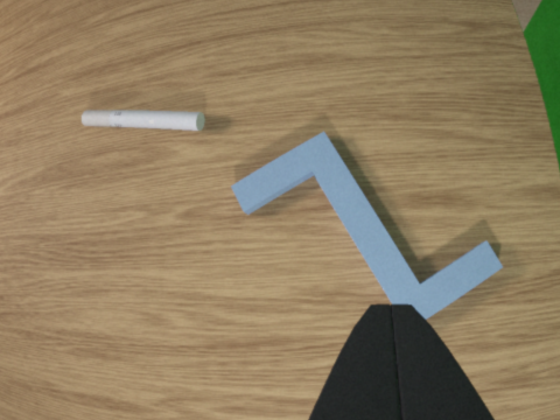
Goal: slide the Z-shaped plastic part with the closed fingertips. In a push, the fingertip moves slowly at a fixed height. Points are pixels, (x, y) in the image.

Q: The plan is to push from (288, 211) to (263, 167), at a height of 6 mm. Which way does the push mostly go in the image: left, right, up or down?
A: up

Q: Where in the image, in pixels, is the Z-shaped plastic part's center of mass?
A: (364, 227)

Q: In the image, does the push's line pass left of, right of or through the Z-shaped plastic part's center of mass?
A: Left of it

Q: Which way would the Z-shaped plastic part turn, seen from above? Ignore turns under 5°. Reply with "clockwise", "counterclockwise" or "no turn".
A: clockwise
